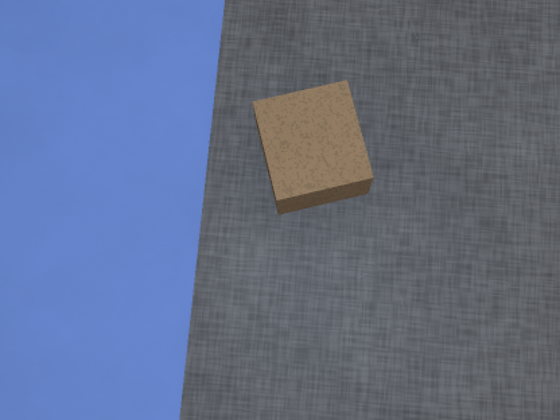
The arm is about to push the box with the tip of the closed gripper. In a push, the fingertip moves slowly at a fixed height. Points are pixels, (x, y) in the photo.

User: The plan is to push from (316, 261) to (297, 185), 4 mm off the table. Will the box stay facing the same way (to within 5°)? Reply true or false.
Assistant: false
